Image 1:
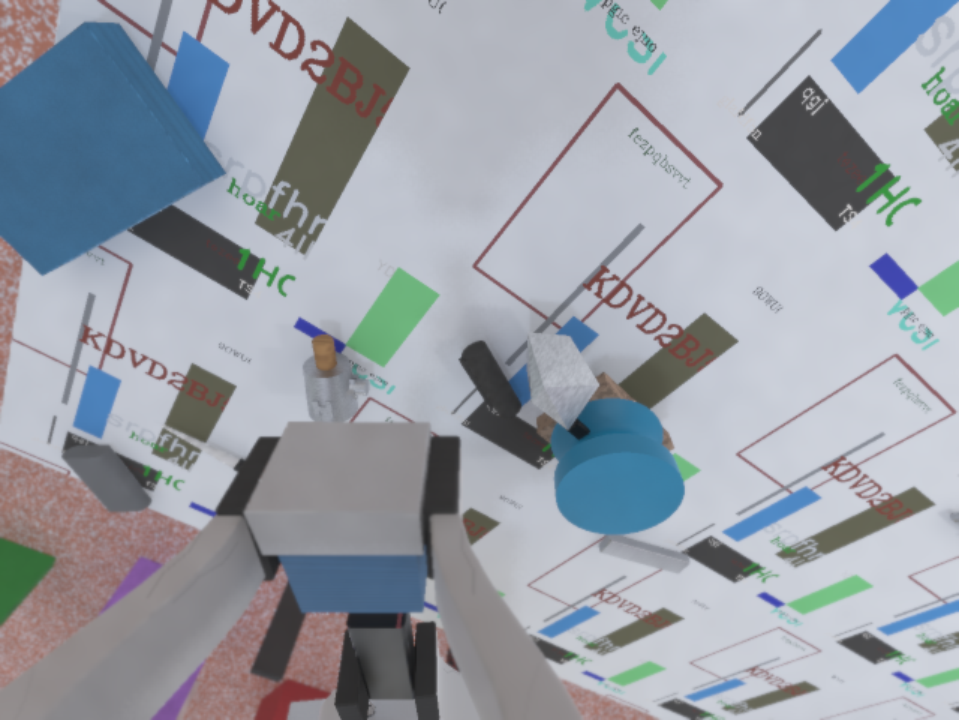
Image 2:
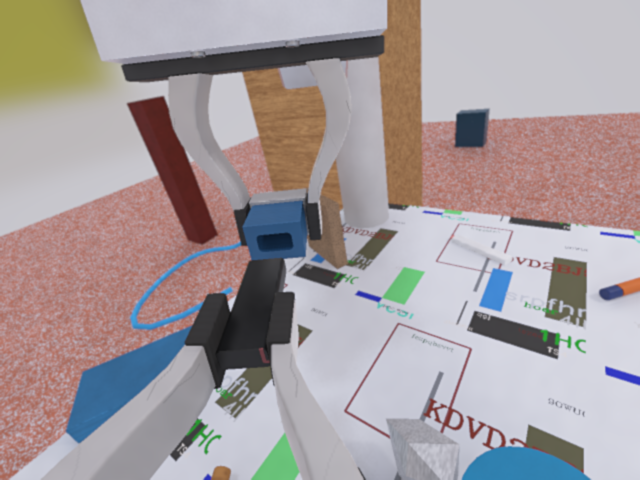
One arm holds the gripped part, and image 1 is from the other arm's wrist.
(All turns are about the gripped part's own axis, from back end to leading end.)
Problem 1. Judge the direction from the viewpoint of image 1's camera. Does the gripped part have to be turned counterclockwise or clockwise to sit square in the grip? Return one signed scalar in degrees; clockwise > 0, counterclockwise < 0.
-5

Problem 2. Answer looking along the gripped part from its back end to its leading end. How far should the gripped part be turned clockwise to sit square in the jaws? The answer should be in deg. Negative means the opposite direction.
5

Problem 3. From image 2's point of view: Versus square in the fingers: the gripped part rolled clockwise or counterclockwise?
counterclockwise
